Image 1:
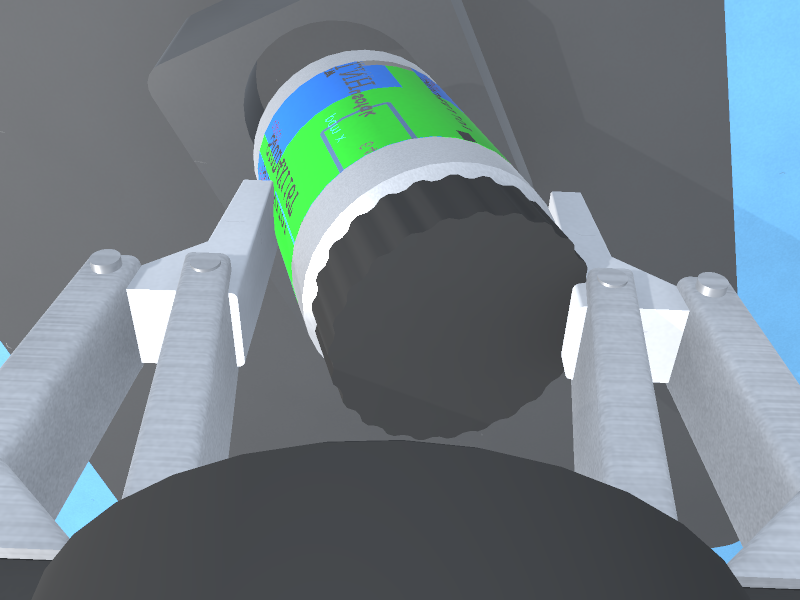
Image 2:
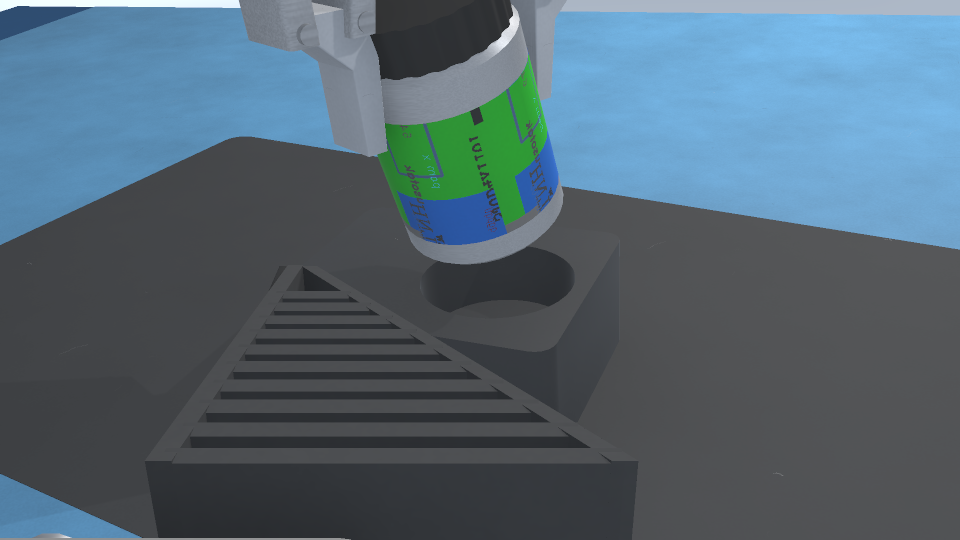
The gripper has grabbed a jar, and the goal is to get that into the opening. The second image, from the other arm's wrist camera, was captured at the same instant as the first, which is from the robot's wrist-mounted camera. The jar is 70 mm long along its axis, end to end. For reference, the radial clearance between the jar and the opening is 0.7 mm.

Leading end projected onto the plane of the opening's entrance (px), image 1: [359, 105]
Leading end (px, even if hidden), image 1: [354, 148]
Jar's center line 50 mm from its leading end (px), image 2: [437, 61]

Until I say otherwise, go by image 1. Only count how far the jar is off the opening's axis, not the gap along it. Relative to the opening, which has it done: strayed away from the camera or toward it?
toward

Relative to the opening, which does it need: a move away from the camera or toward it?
away

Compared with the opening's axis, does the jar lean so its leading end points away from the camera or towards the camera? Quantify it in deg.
Away, 4°

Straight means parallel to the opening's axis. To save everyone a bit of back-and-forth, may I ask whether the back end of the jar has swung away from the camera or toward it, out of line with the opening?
Toward
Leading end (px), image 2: [486, 215]
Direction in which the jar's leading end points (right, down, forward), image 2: [0.25, 0.73, 0.63]
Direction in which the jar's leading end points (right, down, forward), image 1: [-0.29, -0.55, 0.79]

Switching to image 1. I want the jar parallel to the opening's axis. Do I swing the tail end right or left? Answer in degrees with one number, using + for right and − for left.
-16

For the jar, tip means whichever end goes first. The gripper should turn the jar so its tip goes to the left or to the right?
So the tip goes to the right.
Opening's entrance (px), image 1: [338, 115]
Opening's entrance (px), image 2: [497, 278]

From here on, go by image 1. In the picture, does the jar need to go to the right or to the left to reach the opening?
It needs to go to the left.
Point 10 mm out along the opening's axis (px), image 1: [336, 132]
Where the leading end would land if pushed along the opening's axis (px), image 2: [491, 288]
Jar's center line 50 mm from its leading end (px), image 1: [424, 266]

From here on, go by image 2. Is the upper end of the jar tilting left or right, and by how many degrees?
Left, 11 degrees

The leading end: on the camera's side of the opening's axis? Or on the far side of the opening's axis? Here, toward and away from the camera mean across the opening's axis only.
Camera's side

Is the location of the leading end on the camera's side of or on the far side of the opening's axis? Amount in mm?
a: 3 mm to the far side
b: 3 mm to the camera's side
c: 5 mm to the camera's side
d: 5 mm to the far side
c

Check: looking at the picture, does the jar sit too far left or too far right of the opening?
Too far left

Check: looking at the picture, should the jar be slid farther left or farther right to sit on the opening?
Farther right
